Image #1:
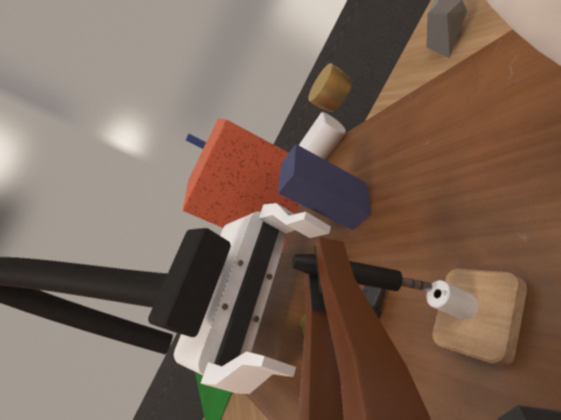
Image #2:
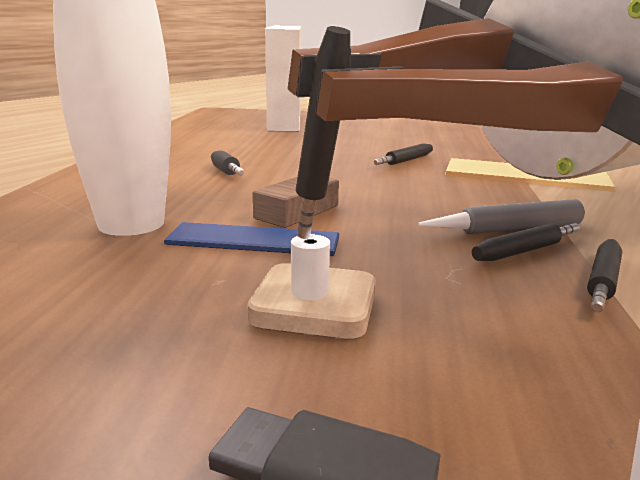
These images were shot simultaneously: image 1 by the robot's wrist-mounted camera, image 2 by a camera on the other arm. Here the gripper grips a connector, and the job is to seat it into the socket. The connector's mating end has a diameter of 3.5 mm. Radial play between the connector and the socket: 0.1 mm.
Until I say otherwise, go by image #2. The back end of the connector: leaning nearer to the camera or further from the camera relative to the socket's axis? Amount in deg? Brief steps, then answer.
If it were straight, the connector would be seen about 68° from end-on
It's seen about 55° from end-on
Its back end leans 68 - 55 = 13° nearer to the camera, so its tip points further from the camera
=> 13° nearer
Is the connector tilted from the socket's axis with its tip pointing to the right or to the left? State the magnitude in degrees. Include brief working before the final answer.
Tip at [303, 236]
50 mm back along its center line: [335, 48]
If it were straight, that would be at [304, 36]
The difference has a component of 29.8 px to the right
At about 4.48 px/mm, that's 29.8 / 4.48 = 6.7 mm
Its back end leans asin(6.7 / 50) = 8° that way, so its tip points to the left
=> 8° left
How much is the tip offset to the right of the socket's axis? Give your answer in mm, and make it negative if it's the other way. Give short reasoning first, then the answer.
Tip at [303, 236], socket at [310, 241]
Gap along the axis ≈ 2.0 mm
Pushed straight in, it lands at [303, 243]
Its miss has a component of 7.4 px to the left
Scale that way ≈ 3.72 px/mm
Offset = 7.4 / 3.72 = 2.0 mm
=> -2.0
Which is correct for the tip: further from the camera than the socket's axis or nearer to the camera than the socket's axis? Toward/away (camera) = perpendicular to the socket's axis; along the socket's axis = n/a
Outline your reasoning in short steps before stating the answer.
Image #2: tip at [303, 236], socket at [310, 241]
Image #1: tip at [430, 287], socket at [437, 293]
Let g be the gap along the axis, d the offset away from image #2's camera, and s the offset to the right in image #2
s ≈ -2.0 mm
In image #2 it looks 1.3 mm out along the axis: 0.93 g + 0.38 d = 1.3
In image #1 it looks 3.0 mm out along the axis: 0.7 g - 0.65 d - 0.3 s = 3.0
Solving: g = 2.0 mm, d = -1.5 mm
=> nearer
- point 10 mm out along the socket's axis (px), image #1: [417, 284]
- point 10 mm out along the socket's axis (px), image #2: [311, 206]
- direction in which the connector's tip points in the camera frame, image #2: [-0.16, 0.80, 0.58]
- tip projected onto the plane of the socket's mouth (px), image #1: [434, 289]
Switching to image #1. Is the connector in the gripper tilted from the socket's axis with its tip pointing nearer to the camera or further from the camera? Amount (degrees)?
9° nearer
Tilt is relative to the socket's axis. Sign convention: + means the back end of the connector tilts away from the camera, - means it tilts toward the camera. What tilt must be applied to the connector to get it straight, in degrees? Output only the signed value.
-9
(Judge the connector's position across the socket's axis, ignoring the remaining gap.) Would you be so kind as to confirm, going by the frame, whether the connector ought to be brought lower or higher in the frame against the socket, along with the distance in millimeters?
Lower, 1.1 mm
